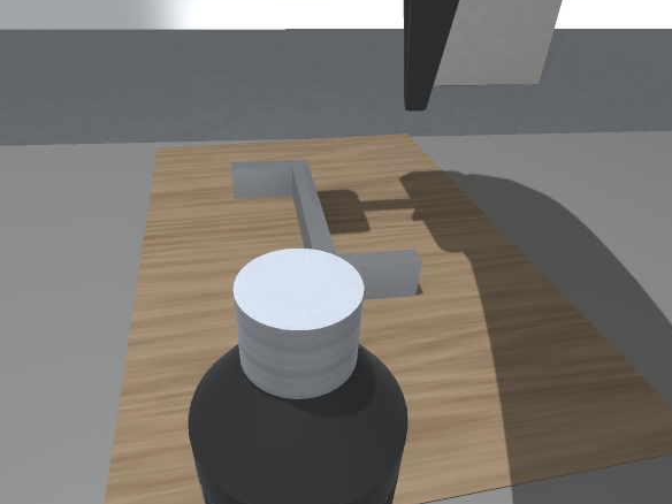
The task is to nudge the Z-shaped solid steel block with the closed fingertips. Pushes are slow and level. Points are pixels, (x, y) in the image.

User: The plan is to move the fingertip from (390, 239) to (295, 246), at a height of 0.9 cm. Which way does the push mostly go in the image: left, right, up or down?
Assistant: left

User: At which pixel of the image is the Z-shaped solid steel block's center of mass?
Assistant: (310, 220)

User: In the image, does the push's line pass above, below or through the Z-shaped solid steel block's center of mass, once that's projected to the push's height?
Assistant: Below it

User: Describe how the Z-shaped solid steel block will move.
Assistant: It slides, and turns clockwise by about 15° (seen from above).
